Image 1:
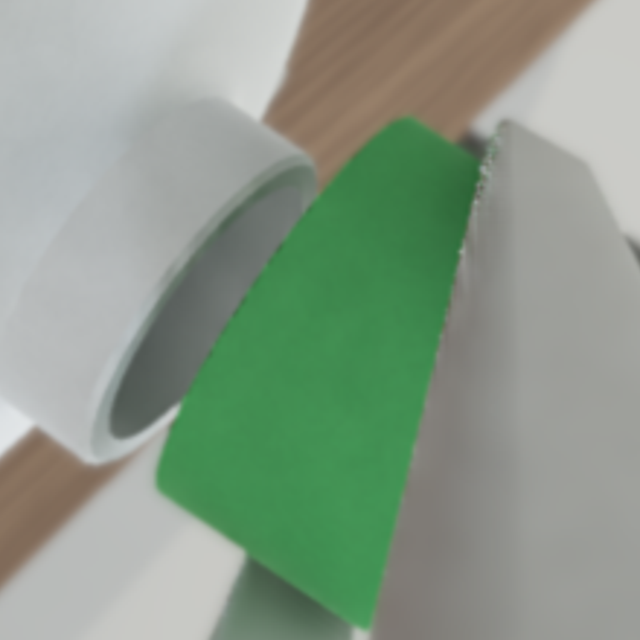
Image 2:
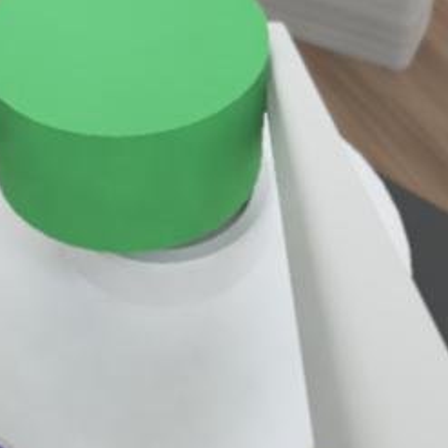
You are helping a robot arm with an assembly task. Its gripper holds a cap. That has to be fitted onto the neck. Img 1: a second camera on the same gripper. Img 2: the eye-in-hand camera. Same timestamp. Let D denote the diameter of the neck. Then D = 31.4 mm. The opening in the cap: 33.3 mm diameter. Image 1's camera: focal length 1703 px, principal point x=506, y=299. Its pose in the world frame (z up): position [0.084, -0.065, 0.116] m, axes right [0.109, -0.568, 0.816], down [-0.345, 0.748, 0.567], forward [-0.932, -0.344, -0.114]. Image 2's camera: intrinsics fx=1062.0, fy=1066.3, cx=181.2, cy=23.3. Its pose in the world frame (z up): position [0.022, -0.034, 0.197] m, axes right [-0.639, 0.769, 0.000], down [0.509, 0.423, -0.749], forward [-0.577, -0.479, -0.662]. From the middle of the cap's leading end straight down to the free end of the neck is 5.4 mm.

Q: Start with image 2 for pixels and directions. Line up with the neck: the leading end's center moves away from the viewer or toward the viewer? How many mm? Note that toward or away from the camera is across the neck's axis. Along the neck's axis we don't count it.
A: toward, 0.3 mm

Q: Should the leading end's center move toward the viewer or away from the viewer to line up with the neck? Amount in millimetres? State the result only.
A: toward, 0.3 mm

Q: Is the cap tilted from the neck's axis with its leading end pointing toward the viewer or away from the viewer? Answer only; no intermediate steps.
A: toward

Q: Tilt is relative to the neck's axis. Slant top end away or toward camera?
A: toward

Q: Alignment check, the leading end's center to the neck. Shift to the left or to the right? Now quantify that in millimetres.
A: right, 4.9 mm

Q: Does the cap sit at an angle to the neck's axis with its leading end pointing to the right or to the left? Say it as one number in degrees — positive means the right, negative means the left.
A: 0
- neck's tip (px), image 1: x=209, y=314
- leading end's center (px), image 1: x=288, y=303
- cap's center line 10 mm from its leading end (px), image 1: x=388, y=370
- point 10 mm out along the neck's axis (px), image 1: x=305, y=382
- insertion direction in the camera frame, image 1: [-0.82, -0.57, 0.11]
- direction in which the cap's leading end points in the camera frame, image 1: [-0.83, -0.55, 0.05]
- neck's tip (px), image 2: x=164, y=175
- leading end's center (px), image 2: x=128, y=149
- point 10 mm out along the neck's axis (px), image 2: x=163, y=127
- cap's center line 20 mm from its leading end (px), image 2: x=123, y=36
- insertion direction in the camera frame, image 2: [0.00, 0.75, 0.66]
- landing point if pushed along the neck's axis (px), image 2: x=130, y=175
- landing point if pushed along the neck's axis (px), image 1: x=236, y=267

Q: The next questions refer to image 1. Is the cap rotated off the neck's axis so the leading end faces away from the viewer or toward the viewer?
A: toward

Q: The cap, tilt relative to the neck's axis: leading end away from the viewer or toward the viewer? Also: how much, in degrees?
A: toward, 3°
